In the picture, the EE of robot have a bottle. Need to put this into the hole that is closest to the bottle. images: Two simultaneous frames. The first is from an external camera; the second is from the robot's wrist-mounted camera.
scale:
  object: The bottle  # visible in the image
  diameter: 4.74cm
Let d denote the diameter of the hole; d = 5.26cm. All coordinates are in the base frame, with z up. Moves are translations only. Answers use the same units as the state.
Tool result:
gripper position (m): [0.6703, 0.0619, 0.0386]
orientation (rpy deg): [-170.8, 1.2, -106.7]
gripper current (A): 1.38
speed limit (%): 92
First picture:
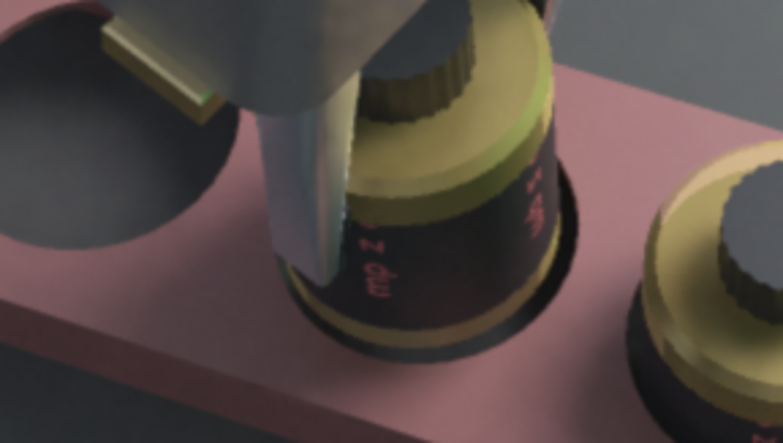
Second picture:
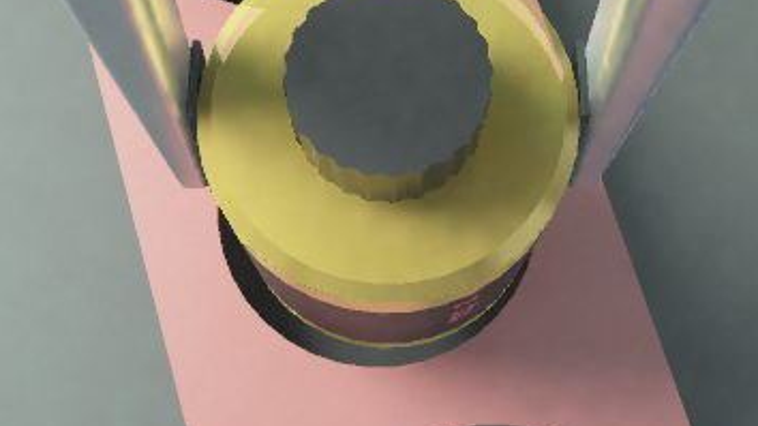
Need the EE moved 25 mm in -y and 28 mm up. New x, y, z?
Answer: [0.6703, 0.0369, 0.0666]
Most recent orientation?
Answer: [-170.8, 1.2, -106.7]
